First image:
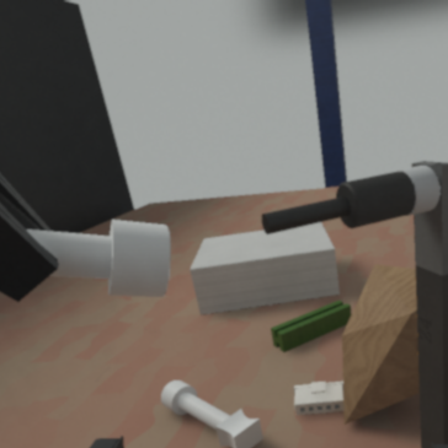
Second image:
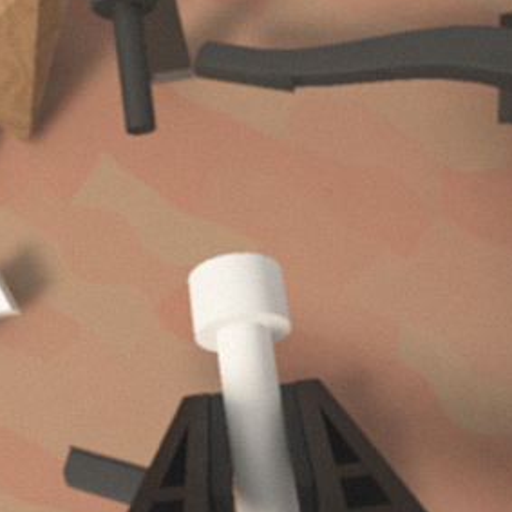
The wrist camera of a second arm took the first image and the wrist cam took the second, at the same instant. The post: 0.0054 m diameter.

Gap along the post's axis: 26.9 mm
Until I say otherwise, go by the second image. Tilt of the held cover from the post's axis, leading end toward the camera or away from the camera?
Away
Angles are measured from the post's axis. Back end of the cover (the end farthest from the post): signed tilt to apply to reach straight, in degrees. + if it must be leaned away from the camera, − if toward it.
18.1°
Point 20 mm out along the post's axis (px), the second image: (155, 243)
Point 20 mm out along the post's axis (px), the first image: (186, 241)
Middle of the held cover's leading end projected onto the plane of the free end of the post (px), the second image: (211, 119)
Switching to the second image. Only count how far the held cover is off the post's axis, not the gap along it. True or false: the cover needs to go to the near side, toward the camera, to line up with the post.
False
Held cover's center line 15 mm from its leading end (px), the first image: (85, 256)
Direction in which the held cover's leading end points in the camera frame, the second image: [-0.09, -0.83, 0.55]
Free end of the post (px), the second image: (141, 130)
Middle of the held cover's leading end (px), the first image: (164, 261)
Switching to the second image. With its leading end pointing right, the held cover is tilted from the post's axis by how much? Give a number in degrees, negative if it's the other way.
1.0
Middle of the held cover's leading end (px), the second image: (234, 274)
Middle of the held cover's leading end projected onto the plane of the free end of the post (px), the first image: (283, 233)
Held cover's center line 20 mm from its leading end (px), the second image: (251, 391)
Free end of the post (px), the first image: (265, 224)
